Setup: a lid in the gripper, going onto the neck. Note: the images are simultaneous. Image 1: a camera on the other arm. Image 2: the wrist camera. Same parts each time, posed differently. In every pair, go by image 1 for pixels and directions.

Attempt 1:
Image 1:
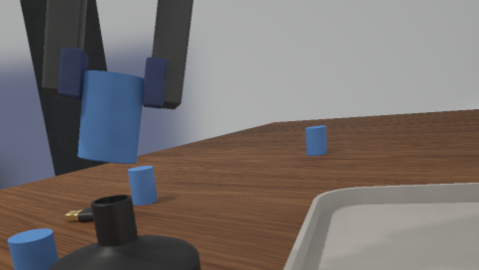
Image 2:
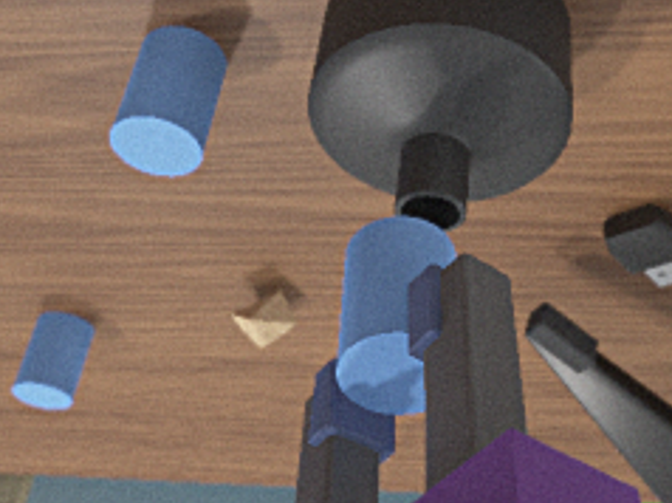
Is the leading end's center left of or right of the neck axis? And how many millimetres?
Right, 1 mm
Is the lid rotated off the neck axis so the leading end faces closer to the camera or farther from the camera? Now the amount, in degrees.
Closer, 2 degrees
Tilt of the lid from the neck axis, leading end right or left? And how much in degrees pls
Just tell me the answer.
Left, 15 degrees

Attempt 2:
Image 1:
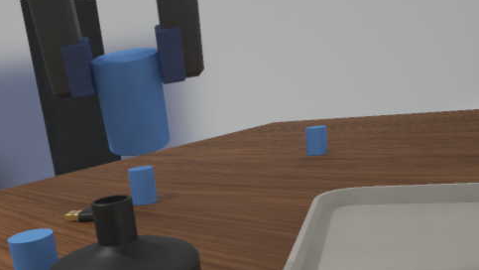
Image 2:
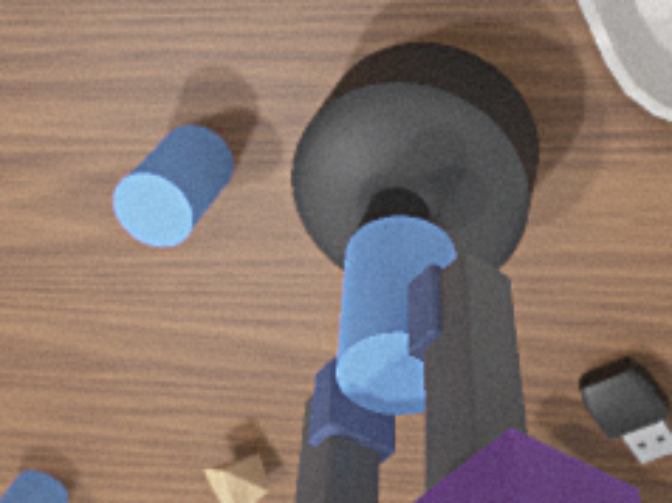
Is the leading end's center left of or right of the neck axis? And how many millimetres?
Right, 12 mm
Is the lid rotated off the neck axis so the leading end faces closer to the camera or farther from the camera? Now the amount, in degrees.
Farther, 15 degrees
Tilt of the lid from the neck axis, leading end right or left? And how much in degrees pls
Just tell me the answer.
Right, 2 degrees

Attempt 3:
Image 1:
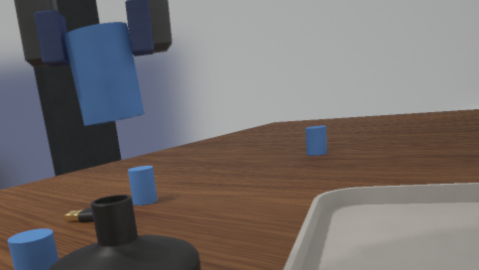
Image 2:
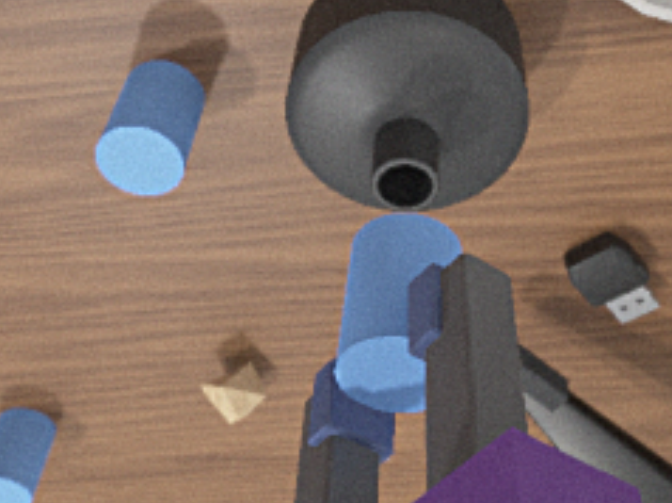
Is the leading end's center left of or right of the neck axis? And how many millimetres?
Right, 5 mm
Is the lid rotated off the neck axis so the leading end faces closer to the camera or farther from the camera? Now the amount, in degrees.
Closer, 1 degree
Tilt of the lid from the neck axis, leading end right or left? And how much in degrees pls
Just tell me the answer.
Right, 3 degrees

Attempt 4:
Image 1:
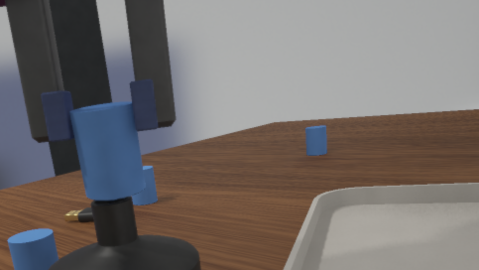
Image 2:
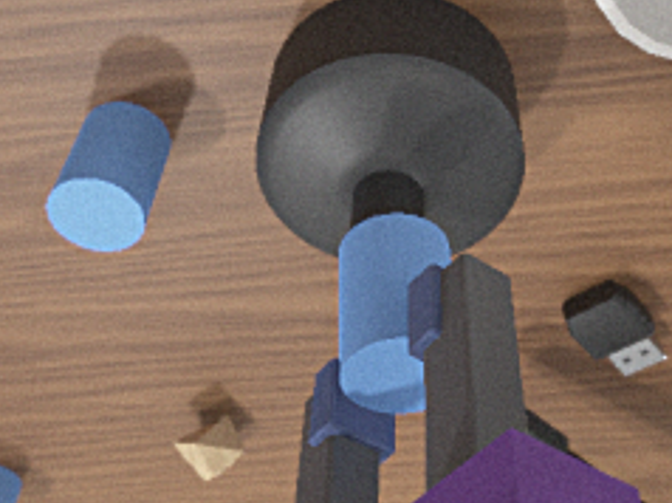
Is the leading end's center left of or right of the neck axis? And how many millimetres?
Right, 2 mm
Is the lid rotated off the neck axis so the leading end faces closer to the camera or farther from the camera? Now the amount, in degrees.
Farther, 5 degrees
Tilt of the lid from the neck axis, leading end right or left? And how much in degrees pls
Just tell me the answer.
Right, 1 degree

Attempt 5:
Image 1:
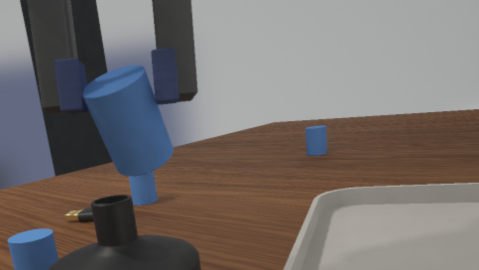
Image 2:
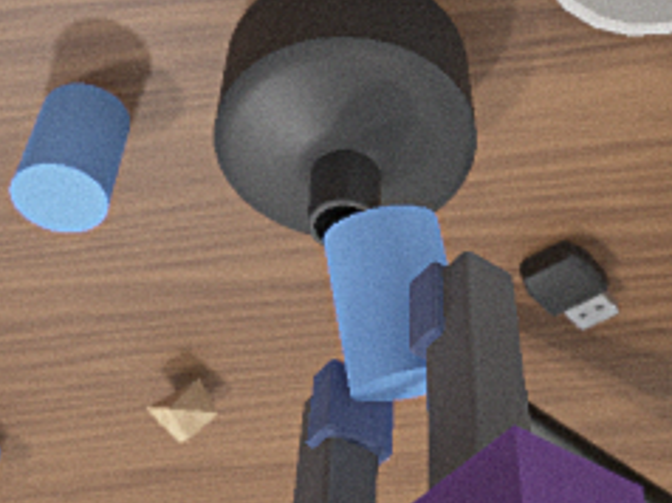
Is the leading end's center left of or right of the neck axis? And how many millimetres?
Right, 13 mm
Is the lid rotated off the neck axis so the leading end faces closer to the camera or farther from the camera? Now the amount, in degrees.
Farther, 20 degrees
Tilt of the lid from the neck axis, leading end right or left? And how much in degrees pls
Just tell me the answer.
Right, 14 degrees

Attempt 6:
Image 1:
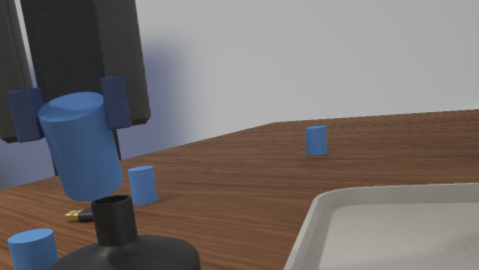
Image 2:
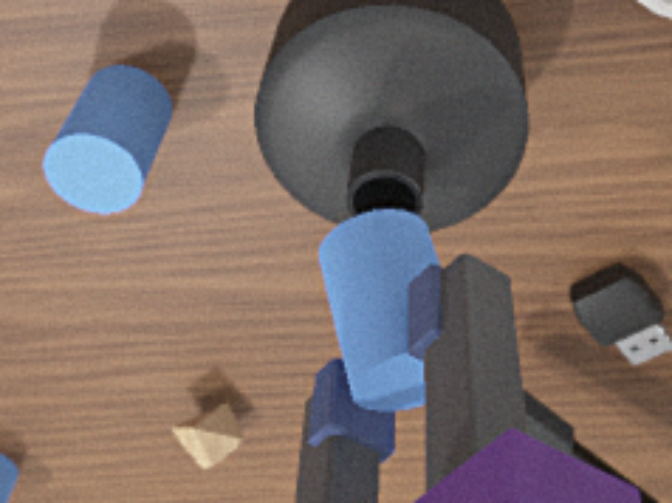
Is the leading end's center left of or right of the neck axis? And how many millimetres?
Left, 5 mm
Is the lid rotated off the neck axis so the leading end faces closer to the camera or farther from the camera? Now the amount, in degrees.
Farther, 21 degrees
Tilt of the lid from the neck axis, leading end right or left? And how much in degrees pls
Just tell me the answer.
Right, 5 degrees
